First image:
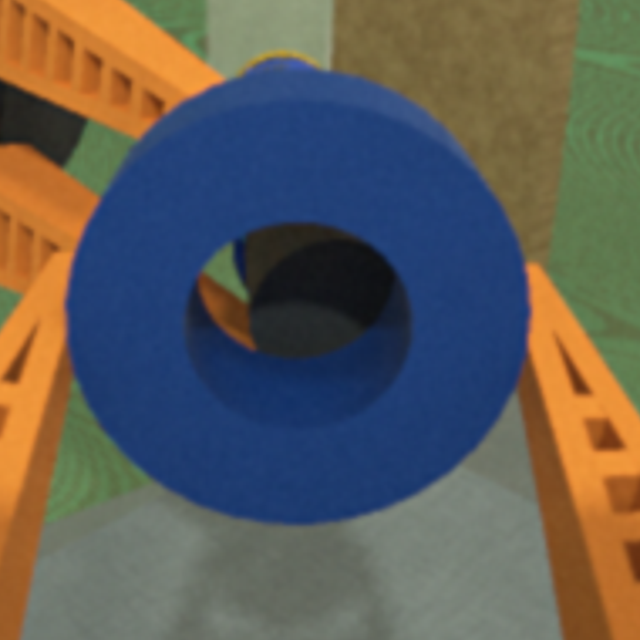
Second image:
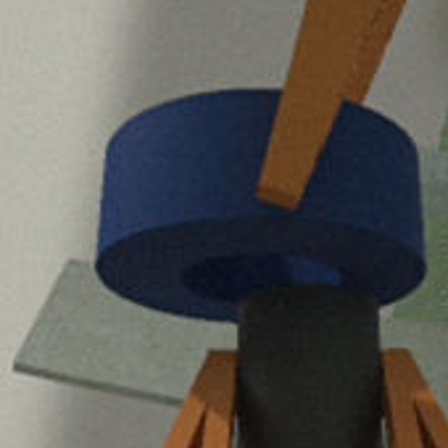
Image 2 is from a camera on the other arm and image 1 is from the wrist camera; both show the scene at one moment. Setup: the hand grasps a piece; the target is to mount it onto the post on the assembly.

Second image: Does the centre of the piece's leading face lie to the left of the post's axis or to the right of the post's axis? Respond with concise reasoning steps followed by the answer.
Leading end at (260, 281), post at (308, 308)
Gap along the axis ≈ 2.2 mm
Pushed straight on, it lands at (260, 294)
Its miss has a component of 48.1 px to the left
Scale that way ≈ 6.39 px/mm
Offset = 48.1 / 6.39 = 7.5 mm
Answer: left
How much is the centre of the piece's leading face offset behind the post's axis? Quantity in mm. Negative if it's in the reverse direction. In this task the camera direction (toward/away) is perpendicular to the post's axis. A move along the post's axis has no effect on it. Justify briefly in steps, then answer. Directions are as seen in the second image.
The second image: leading end at (260, 281), post at (308, 308)
The first image: leading end at (296, 268), post at (336, 320)
Let g be the gap along the axis, d the offset away from the second image's camera, and s the offset to the right in the second image
s ≈ -7.5 mm
In the second image it looks 4.2 mm out along the axis: 0.94 g - 0.34 d - 0.01 s = 4.2
In the first image it looks -3.2 mm across the axis (right is positive): 0.94 d - 0.34 s = -3.2
Solving: g = 2.2 mm, d = -6.1 mm
Answer: -6.1
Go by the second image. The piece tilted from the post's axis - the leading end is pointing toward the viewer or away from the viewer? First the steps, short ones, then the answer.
Leading end at (260, 281)
10 mm back along its center line: (261, 221)
If it were straight, that would be at (261, 222)
The difference has a component of 1.5 px toward the viewer
At about 2.7 px/mm, that's 1.5 / 2.7 = 0.6 mm
Its rear end leans asin(0.6 / 10) = 3° that way, so its leading end points away from the viewer
Answer: away
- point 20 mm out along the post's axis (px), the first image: (353, 389)
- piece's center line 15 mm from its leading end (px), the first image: (298, 314)
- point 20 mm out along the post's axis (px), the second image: (307, 197)
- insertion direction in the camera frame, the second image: [0.00, 0.87, -0.49]
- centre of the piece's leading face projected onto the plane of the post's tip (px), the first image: (295, 262)
